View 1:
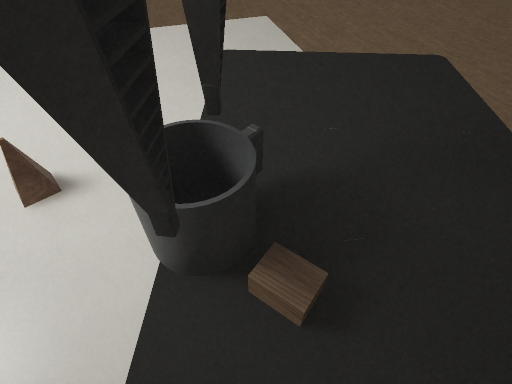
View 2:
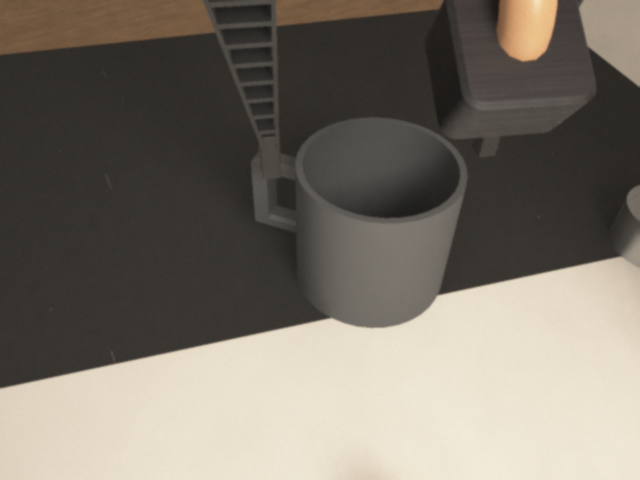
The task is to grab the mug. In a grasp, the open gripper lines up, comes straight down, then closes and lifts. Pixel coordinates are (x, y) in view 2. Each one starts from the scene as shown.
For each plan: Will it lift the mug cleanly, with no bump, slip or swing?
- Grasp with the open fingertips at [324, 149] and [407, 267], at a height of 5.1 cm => Yes.
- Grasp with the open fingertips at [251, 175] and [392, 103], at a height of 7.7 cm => No.
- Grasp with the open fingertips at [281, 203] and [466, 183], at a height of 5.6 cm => Yes.
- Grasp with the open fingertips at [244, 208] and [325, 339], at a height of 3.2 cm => No.
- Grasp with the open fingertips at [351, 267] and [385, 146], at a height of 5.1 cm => Yes.
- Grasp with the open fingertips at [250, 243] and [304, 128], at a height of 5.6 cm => Yes.
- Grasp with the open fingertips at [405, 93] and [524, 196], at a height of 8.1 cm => No.
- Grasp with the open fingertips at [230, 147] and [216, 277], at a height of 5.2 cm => No.
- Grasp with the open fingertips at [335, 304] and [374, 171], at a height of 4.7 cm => No.
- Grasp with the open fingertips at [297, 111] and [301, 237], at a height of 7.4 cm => No.
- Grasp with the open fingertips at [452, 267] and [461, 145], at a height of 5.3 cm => No.
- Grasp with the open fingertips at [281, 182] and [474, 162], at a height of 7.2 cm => Yes.
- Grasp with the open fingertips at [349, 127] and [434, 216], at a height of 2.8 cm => No.
